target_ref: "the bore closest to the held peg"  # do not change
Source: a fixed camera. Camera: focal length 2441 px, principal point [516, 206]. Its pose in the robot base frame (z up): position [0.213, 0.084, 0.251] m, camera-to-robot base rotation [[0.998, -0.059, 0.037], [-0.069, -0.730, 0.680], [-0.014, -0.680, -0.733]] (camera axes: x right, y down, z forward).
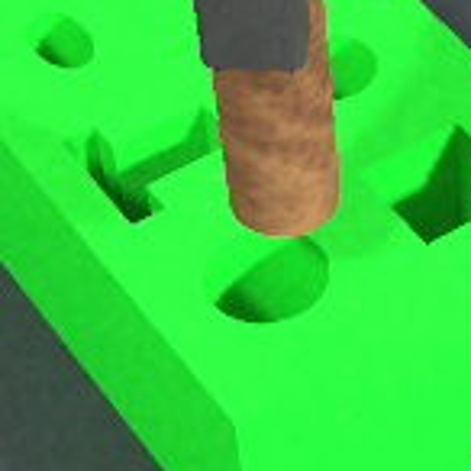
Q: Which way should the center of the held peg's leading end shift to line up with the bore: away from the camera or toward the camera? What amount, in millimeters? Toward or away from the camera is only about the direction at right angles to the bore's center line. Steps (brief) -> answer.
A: Lower end at [285, 202], bore at [266, 275]
Gap along the axis ≈ 14.6 mm
Pushed straight in, it lands at [296, 287]
Its miss has a component of 16.1 px toward the camera
Scale that way ≈ 6.35 px/mm
Offset = 16.1 / 6.35 = 2.5 mm
So: Away, 2.5 mm
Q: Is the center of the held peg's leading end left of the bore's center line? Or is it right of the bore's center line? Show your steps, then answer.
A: Lower end at [285, 202], bore at [266, 275]
Gap along the axis ≈ 14.6 mm
Pushed straight in, it lands at [296, 287]
Its miss has a component of 27.6 px right
Scale that way ≈ 8.53 px/mm
Offset = 27.6 / 8.53 = 3.2 mm
So: Right
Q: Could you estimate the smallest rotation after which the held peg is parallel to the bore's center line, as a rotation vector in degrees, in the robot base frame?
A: [0, 0, 0]
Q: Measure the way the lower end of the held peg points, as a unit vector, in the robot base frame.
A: [-0.01, 0.00, -1.00]
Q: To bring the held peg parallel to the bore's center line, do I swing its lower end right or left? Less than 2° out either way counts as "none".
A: none
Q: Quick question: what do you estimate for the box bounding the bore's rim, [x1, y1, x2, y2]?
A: [203, 228, 329, 323]
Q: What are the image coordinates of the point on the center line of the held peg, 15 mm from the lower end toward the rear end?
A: [275, 108]
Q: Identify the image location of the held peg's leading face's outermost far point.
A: [281, 170]
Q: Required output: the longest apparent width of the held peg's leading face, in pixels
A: 91 px
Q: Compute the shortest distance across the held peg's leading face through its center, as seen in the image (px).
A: 66 px
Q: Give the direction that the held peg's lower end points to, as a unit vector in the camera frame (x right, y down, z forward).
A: [0.01, 0.68, 0.73]
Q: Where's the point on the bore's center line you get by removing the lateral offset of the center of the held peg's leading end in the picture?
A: [255, 190]
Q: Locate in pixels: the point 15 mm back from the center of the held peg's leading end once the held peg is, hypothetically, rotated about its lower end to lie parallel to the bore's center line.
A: [274, 108]
